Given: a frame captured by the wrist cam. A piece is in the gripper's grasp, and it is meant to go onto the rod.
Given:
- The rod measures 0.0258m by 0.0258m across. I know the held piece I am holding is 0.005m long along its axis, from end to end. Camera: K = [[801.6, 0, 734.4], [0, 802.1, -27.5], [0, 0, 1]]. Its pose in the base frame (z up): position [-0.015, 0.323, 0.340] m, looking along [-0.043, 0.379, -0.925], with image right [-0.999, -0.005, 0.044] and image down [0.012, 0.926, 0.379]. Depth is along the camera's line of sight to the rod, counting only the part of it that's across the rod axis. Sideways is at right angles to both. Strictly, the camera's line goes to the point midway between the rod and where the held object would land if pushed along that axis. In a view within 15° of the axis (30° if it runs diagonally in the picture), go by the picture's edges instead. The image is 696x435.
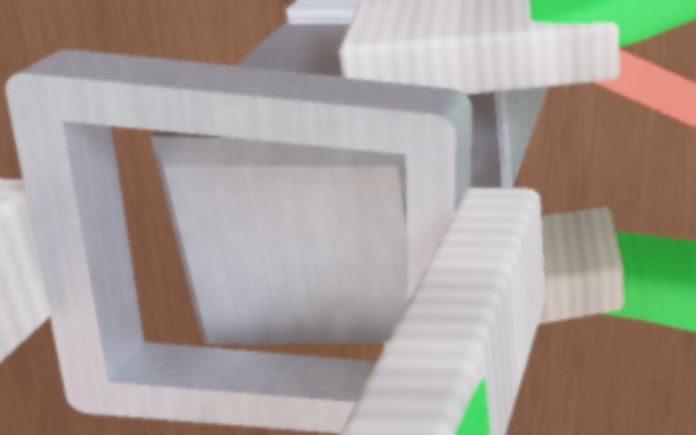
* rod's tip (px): x=299, y=259
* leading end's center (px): x=278, y=238
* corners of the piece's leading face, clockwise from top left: x=50, y=45, x=473, y=88, x=467, y=400, x=106, y=370
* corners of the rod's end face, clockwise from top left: x=163, y=166, x=397, y=166, x=420, y=342, x=208, y=344
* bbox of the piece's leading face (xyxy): [50, 45, 473, 400]
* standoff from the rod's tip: 1.1 mm
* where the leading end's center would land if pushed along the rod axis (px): x=283, y=231
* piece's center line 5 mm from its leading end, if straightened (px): x=251, y=274
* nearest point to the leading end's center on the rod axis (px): x=294, y=266
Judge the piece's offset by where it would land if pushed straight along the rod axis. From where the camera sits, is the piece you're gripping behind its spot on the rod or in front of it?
In front
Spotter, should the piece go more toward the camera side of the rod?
No
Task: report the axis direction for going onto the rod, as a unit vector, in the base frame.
[0.00, 0.03, -1.00]
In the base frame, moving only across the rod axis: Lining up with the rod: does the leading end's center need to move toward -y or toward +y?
+y
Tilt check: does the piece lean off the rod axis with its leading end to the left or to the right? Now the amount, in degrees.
2 degrees right
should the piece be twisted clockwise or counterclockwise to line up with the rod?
counterclockwise
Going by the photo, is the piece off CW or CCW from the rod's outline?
It's off 5° CW.
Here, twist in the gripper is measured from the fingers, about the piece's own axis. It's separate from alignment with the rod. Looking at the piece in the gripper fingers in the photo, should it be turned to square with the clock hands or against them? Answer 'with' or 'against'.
against
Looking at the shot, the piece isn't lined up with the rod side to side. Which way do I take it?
Right
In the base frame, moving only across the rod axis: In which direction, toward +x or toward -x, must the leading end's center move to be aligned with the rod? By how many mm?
0.9 mm -x
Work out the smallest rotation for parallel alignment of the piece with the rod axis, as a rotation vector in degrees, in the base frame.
[-1, -2, 0]
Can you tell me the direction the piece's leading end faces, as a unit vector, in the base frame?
[-0.03, 0.05, -1.00]
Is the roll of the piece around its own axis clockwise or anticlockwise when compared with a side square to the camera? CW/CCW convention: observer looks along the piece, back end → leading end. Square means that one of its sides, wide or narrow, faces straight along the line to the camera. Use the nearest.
anticlockwise
